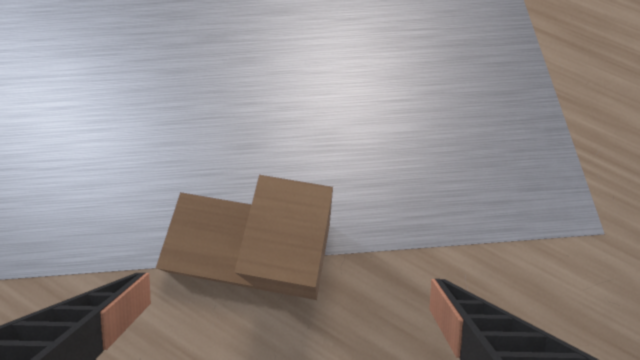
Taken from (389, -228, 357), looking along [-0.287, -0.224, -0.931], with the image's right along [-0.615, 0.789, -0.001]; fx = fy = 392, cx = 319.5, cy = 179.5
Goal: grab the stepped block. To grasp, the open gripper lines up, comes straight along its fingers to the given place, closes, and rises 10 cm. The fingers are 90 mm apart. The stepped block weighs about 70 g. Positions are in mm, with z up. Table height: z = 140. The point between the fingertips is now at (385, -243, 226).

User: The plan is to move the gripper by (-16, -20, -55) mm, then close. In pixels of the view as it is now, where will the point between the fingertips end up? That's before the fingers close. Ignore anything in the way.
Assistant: (287, 249)

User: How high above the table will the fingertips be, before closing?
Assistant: 32 mm

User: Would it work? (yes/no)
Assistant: yes

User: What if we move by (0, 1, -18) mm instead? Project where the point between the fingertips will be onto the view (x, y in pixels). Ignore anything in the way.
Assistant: (295, 296)

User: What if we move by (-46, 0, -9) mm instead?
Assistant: (369, 194)
